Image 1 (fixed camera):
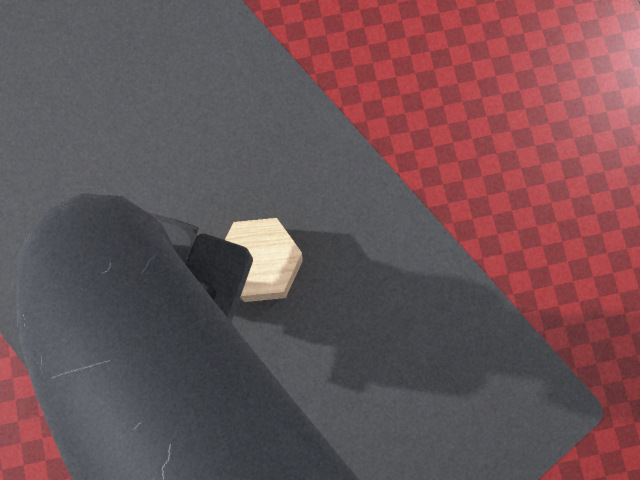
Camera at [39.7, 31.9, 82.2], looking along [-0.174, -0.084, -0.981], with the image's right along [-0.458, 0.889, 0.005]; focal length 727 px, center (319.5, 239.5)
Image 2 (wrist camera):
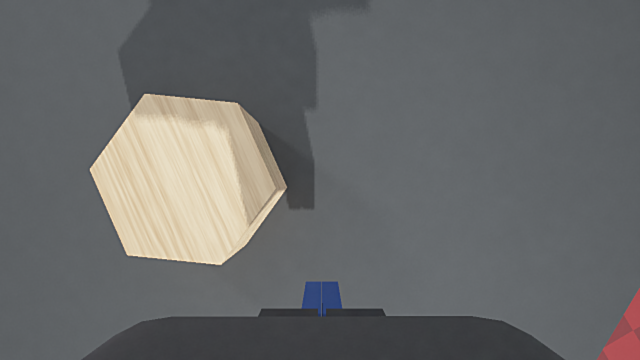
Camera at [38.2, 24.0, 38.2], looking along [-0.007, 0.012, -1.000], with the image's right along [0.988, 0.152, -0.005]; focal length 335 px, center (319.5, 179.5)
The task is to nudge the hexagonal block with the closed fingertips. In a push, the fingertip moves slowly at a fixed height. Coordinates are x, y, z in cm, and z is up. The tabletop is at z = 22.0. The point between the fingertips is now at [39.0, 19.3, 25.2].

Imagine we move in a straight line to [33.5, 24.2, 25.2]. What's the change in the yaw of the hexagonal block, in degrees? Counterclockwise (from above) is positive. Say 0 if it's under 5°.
33
